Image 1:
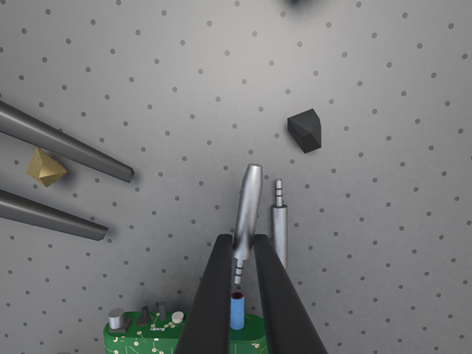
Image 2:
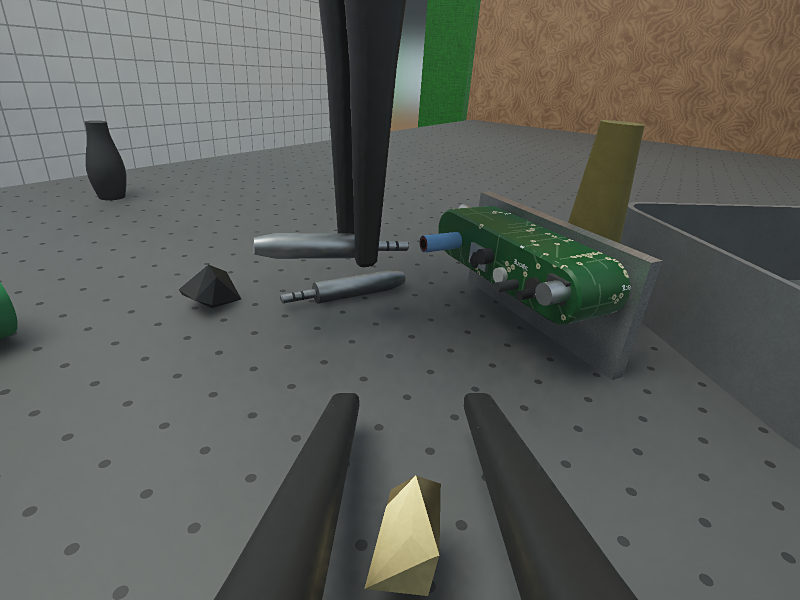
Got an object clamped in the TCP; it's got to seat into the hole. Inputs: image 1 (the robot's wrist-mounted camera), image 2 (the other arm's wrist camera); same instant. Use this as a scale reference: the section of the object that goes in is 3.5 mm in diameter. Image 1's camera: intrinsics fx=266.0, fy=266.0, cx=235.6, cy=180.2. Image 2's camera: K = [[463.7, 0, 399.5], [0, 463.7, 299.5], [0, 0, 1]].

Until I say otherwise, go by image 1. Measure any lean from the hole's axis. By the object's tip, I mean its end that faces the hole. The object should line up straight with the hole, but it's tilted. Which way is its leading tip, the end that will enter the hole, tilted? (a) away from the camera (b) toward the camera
a

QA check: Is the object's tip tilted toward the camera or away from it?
The tip is tilted 4° away from the camera.

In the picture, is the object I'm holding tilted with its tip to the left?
Yes

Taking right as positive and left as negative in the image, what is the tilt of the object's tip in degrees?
-8°

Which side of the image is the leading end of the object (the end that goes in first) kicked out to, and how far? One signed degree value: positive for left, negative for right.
8°
